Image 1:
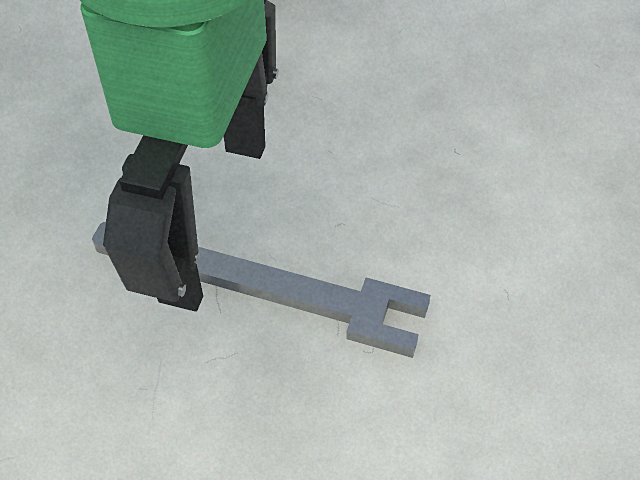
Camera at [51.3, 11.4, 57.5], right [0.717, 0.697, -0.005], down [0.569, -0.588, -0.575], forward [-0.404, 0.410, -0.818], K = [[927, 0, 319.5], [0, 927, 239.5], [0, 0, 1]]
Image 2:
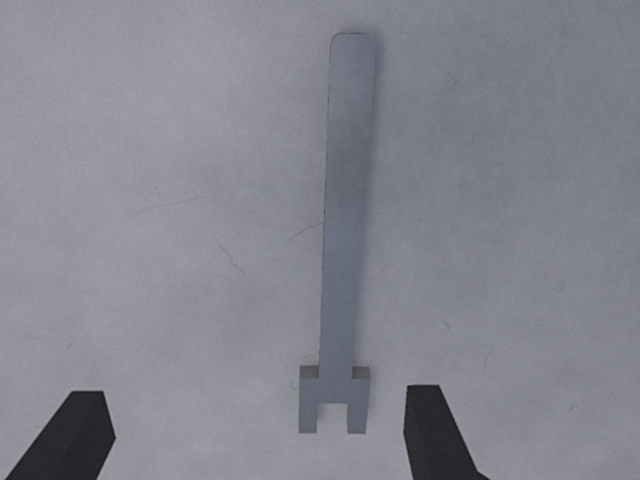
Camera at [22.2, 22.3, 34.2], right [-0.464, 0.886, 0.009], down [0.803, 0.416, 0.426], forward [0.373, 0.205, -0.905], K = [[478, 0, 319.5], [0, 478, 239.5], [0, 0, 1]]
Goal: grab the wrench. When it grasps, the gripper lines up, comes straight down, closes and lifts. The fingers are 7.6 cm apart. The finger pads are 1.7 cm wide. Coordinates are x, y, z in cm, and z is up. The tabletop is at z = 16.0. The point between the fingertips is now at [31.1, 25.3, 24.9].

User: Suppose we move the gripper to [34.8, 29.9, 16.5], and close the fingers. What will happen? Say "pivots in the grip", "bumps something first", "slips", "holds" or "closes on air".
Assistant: holds

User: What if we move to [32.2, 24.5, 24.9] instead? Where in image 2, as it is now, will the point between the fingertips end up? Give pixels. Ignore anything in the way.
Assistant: [211, 429]

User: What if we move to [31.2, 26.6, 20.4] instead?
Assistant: [305, 330]

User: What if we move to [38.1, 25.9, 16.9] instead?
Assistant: [225, 387]
